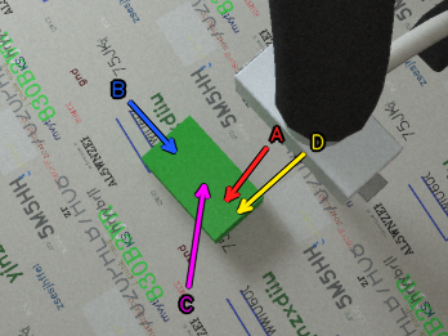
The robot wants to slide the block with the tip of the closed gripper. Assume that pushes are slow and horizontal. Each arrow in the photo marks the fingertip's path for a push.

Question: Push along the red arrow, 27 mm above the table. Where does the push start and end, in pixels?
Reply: From (266, 148) to (227, 199)

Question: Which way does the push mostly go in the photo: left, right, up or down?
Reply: down

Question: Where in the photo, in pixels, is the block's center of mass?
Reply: (203, 180)

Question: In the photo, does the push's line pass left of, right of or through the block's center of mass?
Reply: Right of it

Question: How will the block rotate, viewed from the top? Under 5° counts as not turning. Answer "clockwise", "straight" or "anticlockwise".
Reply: clockwise
